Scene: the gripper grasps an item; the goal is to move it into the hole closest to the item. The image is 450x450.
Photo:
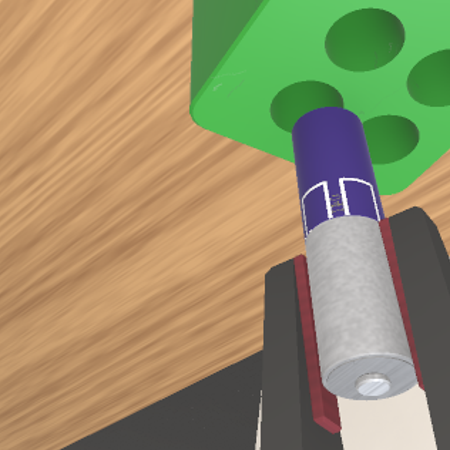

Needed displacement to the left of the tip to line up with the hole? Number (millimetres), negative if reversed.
+3.2
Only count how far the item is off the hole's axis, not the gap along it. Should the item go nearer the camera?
Yes
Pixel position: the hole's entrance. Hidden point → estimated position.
[306, 108]
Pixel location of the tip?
[326, 131]
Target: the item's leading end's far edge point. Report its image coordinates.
[330, 155]
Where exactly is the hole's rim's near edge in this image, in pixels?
[301, 81]
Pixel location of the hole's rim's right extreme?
[343, 102]
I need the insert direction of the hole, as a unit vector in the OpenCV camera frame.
[-0.01, -0.63, 0.78]
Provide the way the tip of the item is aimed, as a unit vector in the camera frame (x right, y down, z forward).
[0.00, -0.63, 0.77]
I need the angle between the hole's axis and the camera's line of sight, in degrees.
44
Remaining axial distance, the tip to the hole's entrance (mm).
3.7 mm
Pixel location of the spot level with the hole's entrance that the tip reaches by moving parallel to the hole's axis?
[324, 118]
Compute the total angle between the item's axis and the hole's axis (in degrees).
0
